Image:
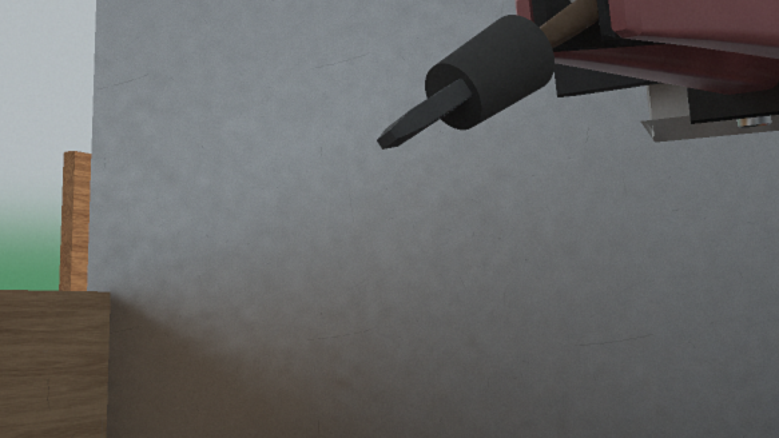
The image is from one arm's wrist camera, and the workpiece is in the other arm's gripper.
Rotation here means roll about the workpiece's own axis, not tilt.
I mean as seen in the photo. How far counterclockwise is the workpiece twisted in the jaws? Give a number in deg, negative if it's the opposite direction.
17
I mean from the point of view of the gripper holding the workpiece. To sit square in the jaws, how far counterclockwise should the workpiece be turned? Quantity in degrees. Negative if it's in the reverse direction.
17
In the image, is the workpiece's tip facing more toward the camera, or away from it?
toward
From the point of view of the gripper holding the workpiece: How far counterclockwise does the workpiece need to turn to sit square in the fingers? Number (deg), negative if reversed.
17
